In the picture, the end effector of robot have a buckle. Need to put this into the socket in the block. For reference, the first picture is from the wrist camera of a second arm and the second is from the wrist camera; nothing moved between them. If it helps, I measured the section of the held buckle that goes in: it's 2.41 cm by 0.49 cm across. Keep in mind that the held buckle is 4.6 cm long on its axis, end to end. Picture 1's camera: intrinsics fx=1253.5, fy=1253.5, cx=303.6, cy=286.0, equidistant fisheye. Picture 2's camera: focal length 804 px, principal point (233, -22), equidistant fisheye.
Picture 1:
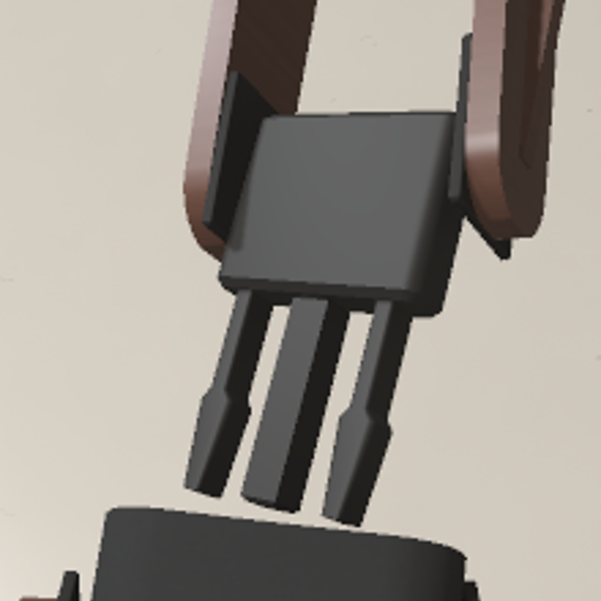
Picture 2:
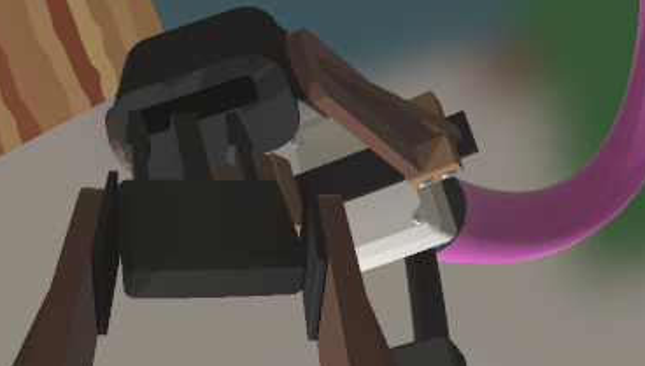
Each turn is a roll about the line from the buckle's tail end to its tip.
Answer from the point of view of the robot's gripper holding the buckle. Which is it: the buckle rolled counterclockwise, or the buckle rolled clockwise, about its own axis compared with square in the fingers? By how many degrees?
4.9° clockwise
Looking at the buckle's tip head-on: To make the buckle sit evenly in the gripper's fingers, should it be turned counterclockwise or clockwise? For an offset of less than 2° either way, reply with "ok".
clockwise
